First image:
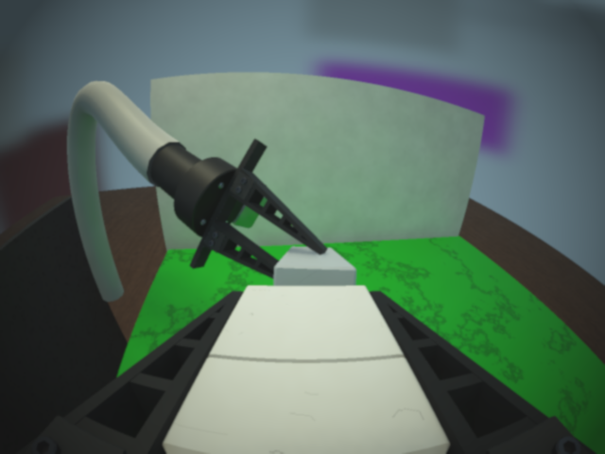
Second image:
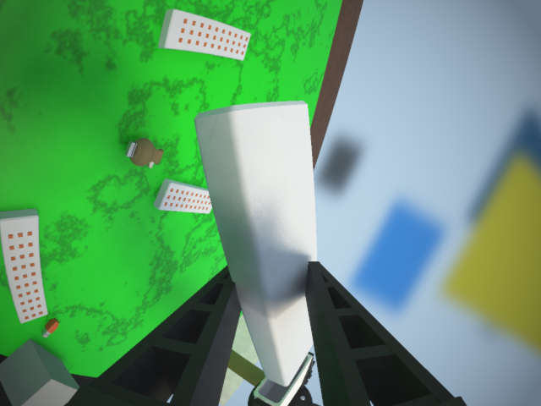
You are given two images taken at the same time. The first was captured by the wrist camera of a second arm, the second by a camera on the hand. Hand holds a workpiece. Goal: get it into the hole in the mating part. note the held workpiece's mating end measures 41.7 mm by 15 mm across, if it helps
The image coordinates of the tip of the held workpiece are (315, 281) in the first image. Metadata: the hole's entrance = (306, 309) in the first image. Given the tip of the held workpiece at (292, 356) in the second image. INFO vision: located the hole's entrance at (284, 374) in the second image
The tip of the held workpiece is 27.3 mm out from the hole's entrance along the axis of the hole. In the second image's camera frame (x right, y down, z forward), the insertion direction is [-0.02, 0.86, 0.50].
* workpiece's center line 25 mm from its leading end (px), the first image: (313, 272)
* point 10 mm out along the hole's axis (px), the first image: (306, 298)
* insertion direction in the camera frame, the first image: [0.00, 0.19, -0.98]
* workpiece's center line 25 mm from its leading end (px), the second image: (290, 334)
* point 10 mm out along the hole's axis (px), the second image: (285, 369)
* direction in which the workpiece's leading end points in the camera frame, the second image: [0.12, 0.90, 0.42]
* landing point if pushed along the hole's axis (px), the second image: (289, 370)
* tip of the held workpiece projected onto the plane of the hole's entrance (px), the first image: (317, 305)

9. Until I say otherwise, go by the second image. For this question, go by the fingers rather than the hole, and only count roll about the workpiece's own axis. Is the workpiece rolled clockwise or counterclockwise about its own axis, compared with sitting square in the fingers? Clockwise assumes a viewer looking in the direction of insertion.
clockwise

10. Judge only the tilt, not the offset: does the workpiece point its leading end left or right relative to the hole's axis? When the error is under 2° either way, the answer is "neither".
right

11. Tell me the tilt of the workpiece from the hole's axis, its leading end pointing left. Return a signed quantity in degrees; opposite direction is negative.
-8.7

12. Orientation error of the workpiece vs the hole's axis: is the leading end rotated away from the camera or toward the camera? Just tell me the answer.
toward

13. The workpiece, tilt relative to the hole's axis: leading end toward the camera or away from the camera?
toward

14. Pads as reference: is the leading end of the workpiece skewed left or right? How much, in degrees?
7.9° right

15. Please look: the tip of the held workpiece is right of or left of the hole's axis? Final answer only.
right

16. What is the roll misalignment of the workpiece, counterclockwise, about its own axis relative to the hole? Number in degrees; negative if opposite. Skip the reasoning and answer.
2.0

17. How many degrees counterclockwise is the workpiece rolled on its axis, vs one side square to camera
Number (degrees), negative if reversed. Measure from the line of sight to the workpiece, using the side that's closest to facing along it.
-33.9

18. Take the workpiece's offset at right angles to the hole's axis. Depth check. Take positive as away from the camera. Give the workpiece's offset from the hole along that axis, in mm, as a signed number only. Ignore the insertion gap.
+4
